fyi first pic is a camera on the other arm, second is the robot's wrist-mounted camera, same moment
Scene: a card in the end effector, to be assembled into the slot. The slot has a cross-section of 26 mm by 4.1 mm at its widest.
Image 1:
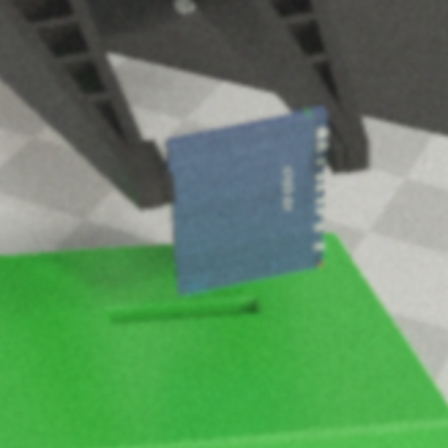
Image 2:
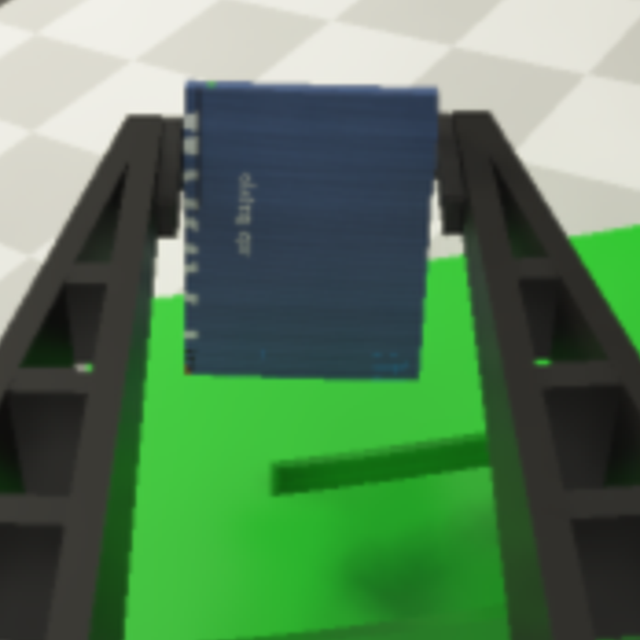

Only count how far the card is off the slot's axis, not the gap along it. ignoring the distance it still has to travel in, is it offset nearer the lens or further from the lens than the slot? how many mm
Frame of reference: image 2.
further from the lens, 5.9 mm
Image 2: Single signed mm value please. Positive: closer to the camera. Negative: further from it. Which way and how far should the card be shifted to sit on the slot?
5.9
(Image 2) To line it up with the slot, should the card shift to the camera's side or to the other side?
the camera's side
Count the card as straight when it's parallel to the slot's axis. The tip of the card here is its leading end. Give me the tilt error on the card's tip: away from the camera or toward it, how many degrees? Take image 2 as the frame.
Toward the camera, 8°
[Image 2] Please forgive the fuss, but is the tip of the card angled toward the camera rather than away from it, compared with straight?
Yes
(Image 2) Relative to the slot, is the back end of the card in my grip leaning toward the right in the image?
Yes
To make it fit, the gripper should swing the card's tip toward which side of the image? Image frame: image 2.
Right
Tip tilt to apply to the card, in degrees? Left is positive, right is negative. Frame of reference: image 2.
-11°
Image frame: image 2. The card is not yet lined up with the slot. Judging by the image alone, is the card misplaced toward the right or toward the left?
Toward the left
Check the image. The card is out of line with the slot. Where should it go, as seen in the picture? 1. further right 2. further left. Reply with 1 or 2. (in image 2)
1
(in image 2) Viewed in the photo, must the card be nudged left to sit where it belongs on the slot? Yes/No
No
